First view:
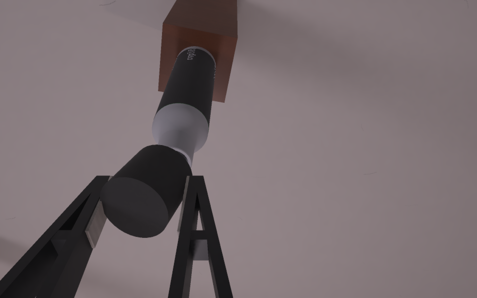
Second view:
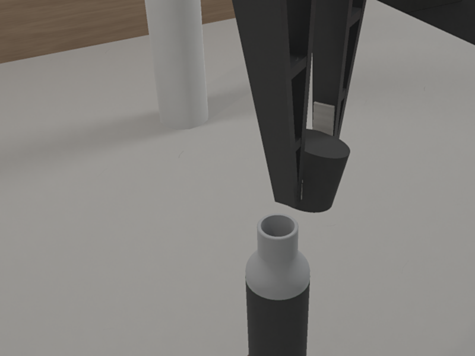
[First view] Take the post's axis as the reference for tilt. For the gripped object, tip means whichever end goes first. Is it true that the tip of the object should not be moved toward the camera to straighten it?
No
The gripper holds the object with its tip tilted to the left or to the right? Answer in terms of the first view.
The tip is tilted to the right.
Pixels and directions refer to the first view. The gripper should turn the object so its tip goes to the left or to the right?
So the tip goes to the left.
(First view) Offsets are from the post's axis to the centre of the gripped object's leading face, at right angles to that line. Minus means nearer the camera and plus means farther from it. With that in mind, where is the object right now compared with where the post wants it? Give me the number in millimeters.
-9.4 mm
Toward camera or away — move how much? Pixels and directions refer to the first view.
9.4 mm away from the camera.
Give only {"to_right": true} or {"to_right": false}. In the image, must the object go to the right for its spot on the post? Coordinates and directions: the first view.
{"to_right": true}
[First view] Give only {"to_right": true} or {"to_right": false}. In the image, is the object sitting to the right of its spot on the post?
{"to_right": false}
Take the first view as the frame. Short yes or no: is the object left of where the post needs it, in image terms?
Yes
